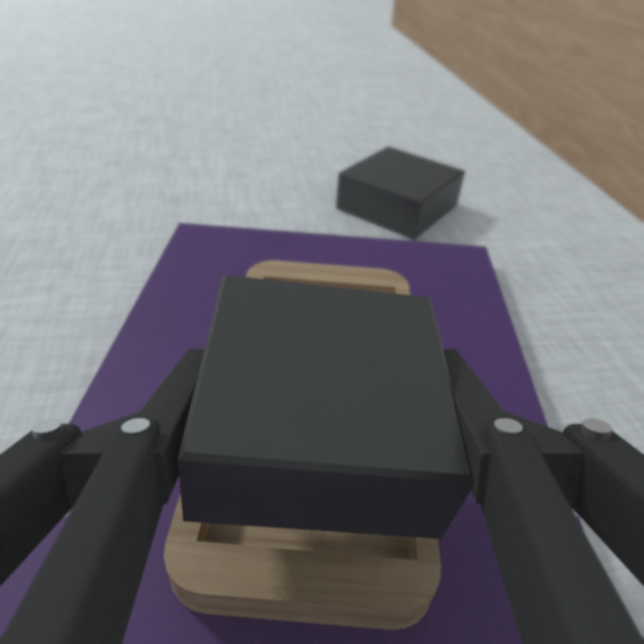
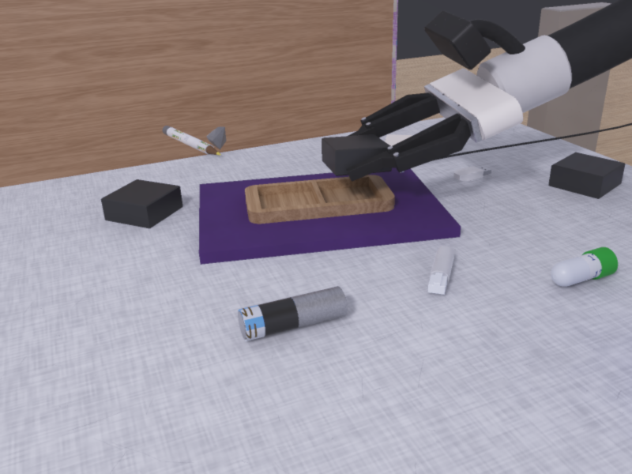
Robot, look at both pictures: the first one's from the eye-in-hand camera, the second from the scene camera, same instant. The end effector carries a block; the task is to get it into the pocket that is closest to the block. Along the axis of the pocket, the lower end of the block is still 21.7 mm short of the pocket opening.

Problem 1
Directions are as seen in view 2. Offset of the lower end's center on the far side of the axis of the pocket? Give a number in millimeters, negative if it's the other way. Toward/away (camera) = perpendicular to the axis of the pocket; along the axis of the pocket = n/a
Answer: 1

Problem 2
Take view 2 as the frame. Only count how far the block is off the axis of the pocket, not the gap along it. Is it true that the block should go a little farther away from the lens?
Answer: No

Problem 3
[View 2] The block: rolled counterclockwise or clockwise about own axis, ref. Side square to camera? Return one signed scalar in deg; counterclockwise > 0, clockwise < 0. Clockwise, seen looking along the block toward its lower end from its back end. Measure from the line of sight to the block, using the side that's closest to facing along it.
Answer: 16

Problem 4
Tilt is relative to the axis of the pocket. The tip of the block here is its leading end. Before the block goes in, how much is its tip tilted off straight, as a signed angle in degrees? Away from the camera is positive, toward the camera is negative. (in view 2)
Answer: -5°

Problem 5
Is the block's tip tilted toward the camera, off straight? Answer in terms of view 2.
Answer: Yes.

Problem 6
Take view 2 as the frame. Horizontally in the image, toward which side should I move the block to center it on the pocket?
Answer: The left.

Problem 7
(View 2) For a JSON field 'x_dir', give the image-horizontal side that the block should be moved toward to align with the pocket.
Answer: left

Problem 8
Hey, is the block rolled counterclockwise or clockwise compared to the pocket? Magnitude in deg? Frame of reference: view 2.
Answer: Counterclockwise, 3°
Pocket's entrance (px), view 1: (314, 457)
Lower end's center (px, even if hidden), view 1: (315, 427)
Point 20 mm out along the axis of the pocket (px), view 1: (318, 409)
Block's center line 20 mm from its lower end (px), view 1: (327, 369)
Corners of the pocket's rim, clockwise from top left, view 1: (237, 380), (404, 393), (417, 560), (196, 541)
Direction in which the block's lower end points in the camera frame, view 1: [-0.14, 0.74, 0.66]
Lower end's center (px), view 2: (355, 166)
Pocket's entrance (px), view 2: (348, 189)
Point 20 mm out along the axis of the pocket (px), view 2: (348, 168)
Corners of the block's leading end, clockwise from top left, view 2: (323, 161), (373, 158), (390, 171), (336, 176)
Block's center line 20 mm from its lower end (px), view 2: (355, 144)
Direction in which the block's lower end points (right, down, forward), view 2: [0.02, 0.93, 0.37]
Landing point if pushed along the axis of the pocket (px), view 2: (355, 188)
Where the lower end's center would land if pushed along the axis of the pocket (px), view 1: (312, 479)

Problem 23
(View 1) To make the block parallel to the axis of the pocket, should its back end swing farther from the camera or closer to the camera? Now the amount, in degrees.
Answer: Farther, 1°

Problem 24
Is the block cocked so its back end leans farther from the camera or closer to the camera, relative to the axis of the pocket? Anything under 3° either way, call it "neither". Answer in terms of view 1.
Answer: neither
